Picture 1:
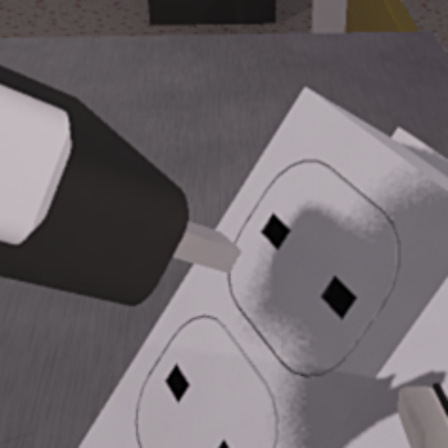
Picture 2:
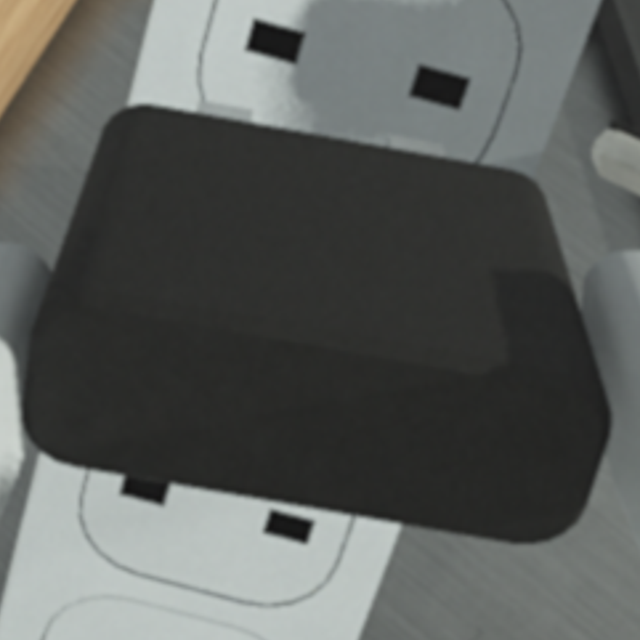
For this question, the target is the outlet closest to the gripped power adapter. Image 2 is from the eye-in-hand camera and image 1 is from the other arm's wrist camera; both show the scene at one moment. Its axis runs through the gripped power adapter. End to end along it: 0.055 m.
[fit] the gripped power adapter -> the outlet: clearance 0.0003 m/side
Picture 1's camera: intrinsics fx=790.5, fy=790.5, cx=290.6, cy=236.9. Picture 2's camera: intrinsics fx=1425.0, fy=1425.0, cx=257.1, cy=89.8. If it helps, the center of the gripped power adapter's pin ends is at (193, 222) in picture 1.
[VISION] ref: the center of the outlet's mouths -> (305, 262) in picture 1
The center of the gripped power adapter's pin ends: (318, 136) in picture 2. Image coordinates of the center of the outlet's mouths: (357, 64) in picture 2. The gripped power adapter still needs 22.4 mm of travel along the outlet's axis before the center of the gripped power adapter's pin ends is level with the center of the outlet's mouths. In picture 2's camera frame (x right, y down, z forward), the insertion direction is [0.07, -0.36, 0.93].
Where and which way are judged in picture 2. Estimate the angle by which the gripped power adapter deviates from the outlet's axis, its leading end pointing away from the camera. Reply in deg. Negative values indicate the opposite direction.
-1.2
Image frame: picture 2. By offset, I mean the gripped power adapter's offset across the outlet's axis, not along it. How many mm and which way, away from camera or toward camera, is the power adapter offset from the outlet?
0.7 mm away from the camera.
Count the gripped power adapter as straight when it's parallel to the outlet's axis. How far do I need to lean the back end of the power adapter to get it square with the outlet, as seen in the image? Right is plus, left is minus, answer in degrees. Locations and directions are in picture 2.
-1.6°
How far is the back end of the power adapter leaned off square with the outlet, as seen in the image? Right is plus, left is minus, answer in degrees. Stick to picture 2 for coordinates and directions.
1.6°
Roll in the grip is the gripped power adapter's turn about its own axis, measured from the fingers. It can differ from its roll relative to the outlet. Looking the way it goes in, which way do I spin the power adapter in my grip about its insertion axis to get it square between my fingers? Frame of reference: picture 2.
Counterclockwise
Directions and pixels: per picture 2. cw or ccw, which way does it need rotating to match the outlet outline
cw
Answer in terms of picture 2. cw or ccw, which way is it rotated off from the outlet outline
ccw
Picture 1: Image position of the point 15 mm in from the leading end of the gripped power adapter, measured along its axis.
(116, 196)
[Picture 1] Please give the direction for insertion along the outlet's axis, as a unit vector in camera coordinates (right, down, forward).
[0.69, 0.28, 0.67]
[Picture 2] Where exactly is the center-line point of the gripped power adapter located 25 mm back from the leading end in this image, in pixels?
(316, 242)
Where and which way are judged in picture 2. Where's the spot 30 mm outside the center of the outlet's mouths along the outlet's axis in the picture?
(355, 160)
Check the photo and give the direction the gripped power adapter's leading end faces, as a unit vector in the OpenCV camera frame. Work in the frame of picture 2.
[0.05, -0.39, 0.92]
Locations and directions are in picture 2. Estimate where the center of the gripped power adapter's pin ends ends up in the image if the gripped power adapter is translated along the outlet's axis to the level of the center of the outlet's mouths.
(323, 67)
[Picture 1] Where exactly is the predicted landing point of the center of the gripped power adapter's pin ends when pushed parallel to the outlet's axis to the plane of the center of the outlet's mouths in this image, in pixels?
(289, 257)
